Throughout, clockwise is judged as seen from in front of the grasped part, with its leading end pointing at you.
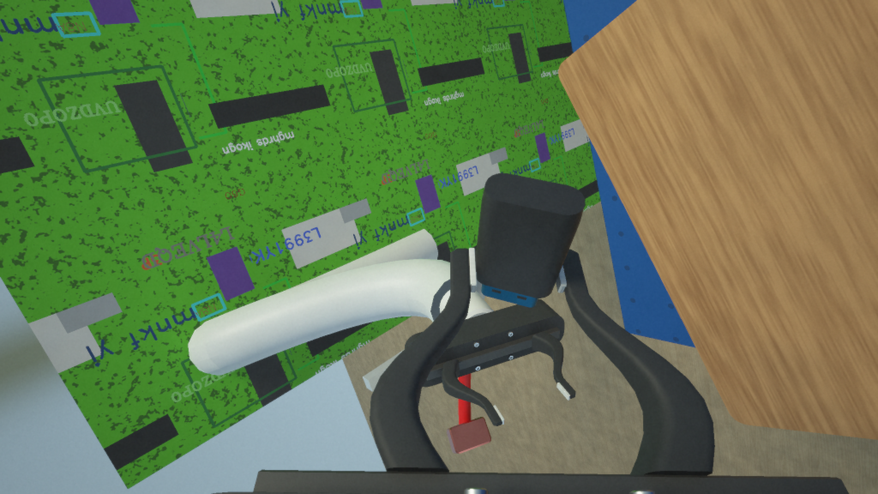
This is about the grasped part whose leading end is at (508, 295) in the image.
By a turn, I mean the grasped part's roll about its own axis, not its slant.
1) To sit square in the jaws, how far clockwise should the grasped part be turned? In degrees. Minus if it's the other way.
17
